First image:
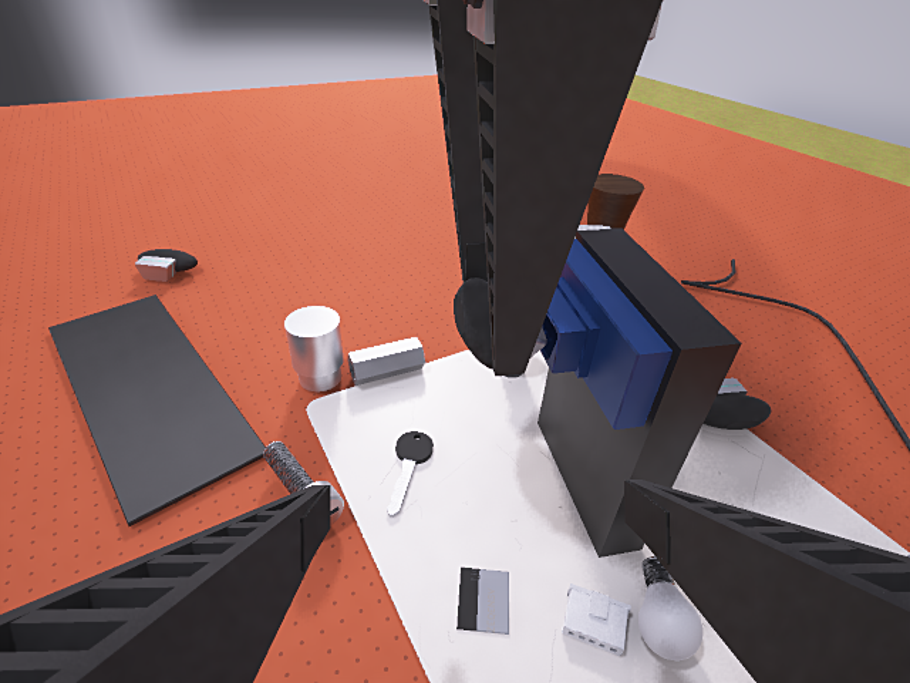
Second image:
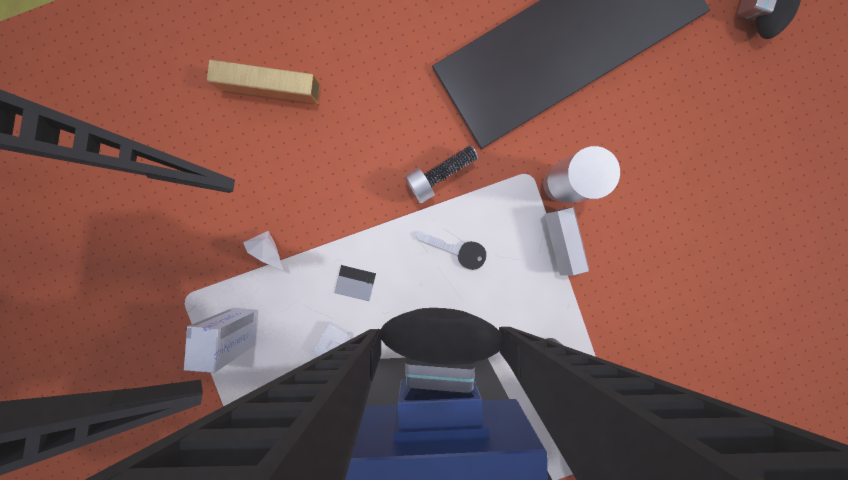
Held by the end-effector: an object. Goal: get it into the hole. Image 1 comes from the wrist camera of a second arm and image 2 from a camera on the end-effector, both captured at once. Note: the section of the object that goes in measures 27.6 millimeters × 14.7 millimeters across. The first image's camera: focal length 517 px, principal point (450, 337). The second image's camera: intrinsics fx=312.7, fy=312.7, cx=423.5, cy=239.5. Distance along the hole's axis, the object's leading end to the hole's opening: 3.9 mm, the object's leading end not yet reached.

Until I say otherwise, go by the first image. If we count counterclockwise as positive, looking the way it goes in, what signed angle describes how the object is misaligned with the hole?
-7°
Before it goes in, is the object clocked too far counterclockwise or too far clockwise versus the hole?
clockwise
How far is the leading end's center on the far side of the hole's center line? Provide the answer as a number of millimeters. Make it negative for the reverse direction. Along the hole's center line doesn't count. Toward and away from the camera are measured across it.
+2
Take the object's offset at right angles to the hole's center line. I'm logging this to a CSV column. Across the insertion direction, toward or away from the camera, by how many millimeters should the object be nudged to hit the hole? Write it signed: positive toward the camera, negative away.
2
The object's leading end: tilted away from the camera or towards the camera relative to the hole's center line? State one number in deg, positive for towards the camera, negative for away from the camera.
-11
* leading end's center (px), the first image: (530, 331)
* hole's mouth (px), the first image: (541, 328)
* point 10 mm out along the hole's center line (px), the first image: (517, 330)
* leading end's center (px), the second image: (440, 377)
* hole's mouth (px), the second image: (438, 388)
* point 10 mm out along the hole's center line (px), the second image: (437, 364)
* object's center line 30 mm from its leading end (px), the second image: (441, 318)
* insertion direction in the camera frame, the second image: [0.04, 1.00, 0.03]
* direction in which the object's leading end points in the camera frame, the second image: [0.01, 0.93, 0.36]
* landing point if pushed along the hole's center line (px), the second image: (440, 386)
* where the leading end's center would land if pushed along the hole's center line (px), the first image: (539, 330)
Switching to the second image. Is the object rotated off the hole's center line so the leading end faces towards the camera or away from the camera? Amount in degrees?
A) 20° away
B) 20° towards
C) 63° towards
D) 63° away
A
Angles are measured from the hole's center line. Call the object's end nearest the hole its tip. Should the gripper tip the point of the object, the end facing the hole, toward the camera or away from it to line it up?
Toward the camera
